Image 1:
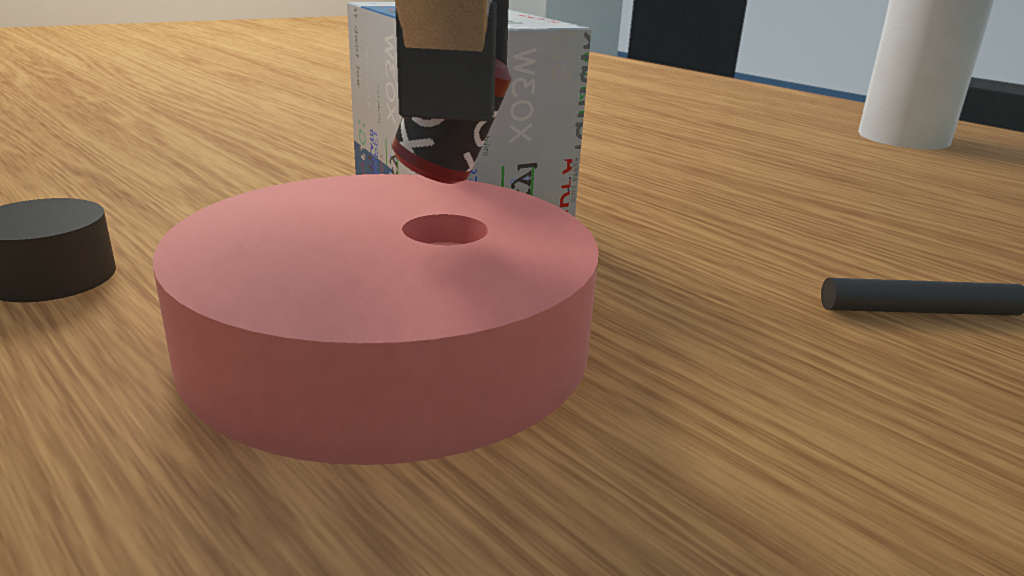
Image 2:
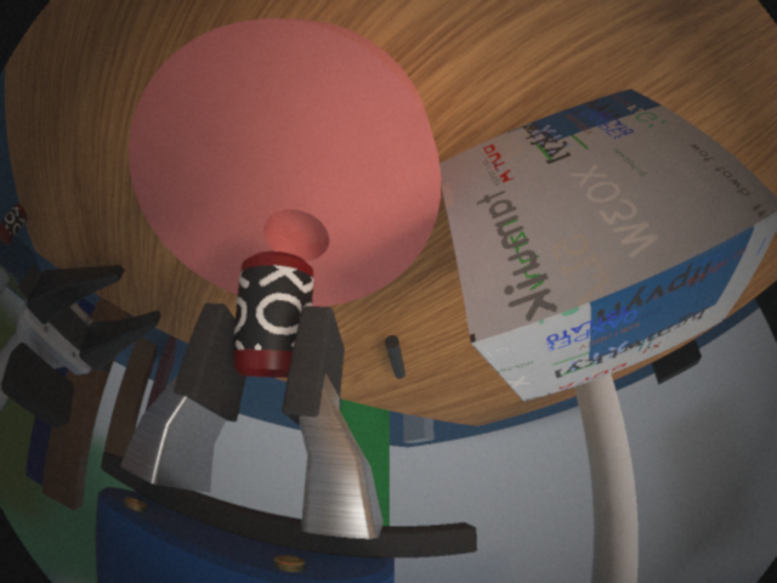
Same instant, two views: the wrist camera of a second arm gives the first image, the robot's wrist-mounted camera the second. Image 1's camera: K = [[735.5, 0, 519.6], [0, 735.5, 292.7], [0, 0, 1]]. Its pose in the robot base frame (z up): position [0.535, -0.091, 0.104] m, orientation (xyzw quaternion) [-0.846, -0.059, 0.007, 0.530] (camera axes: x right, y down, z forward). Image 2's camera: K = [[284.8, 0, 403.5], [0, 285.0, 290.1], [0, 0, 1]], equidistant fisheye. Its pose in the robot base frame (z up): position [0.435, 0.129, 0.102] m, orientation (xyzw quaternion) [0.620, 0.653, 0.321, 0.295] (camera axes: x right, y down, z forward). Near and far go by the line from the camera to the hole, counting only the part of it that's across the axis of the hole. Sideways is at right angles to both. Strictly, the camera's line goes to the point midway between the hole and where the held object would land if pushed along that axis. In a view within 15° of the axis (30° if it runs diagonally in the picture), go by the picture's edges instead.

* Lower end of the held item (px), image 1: [427, 167]
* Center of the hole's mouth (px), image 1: [445, 228]
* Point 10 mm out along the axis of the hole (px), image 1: [445, 194]
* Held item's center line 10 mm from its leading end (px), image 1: [441, 133]
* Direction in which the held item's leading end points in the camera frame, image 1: [-0.42, 0.82, 0.38]
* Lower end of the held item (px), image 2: [278, 263]
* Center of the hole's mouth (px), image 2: [296, 237]
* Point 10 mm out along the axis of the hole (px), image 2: [288, 257]
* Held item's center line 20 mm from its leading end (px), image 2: [273, 332]
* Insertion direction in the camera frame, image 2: [-0.01, -0.78, 0.62]
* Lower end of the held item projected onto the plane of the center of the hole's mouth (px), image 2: [292, 226]
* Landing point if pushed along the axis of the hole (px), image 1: [428, 227]
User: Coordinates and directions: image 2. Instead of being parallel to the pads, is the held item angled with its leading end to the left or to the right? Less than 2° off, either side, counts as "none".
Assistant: Left
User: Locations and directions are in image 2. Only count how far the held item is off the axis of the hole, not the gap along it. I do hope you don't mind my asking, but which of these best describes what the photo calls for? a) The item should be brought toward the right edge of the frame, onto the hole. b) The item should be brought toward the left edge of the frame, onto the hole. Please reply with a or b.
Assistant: a
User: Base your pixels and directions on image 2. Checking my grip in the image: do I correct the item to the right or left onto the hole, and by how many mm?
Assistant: Right, 2.5 mm
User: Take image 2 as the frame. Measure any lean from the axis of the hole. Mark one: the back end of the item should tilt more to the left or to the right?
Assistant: left
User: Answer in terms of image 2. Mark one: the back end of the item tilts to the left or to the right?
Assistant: right
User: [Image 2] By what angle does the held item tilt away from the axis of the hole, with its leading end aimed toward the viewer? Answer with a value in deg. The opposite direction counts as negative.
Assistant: 18
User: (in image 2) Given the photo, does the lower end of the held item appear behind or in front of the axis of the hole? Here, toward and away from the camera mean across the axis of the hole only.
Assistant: In front
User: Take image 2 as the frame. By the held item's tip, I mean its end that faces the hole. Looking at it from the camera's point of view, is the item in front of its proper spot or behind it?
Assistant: front
